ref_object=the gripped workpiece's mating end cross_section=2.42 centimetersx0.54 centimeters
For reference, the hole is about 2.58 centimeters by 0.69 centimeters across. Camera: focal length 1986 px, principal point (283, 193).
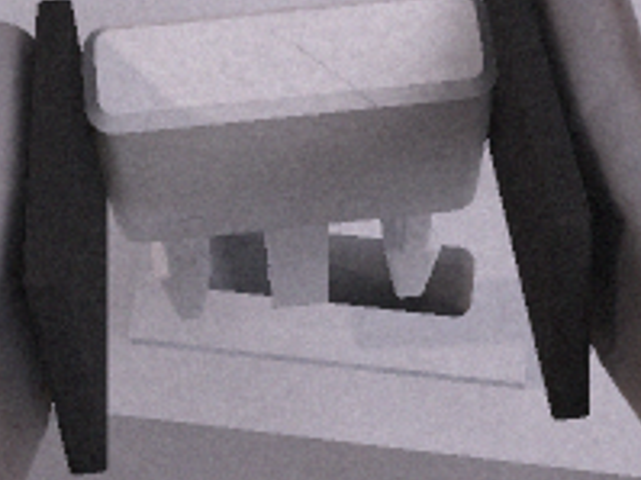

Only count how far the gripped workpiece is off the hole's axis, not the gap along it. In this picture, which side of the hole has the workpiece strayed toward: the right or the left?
It has strayed toward the left.

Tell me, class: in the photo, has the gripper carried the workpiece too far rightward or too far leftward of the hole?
It has carried it too far leftward.

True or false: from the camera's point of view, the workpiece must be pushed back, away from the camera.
True

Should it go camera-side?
No.

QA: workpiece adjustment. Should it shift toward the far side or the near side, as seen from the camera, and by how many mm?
Far side, 4.3 mm

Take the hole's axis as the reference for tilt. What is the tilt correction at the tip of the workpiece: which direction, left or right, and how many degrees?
Right, 2°

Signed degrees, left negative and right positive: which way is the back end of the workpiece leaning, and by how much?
+2°

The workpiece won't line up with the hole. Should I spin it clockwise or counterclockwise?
Spin it 14° clockwise.

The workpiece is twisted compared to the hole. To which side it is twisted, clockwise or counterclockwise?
Counterclockwise

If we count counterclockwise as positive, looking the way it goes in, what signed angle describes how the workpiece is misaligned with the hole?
14°
